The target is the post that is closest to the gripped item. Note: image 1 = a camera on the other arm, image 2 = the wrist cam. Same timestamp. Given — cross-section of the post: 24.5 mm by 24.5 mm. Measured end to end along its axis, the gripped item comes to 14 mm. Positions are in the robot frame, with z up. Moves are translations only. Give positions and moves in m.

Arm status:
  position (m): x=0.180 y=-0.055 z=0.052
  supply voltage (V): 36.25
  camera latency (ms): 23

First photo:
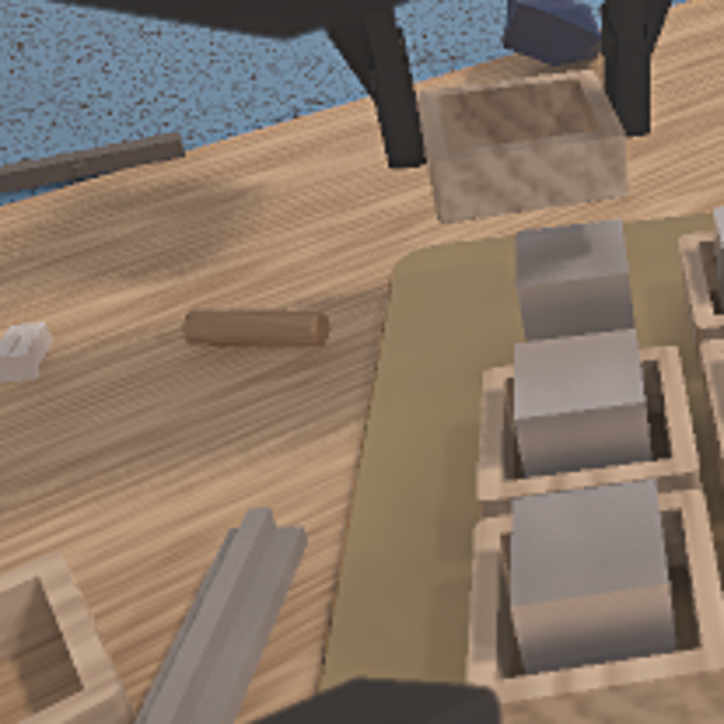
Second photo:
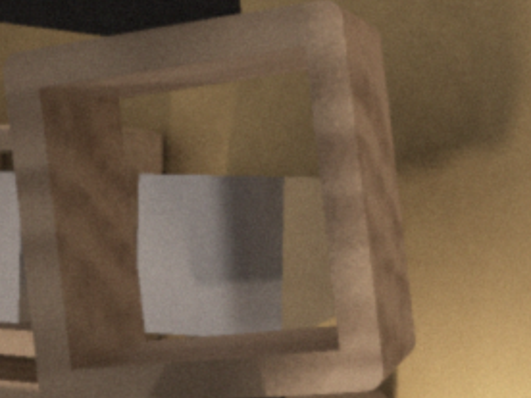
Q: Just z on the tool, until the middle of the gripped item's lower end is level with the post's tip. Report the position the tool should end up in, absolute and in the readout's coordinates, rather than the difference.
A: x=0.180 y=-0.055 z=0.038

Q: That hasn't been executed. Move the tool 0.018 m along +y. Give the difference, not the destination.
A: x=0.000 y=0.018 z=0.000
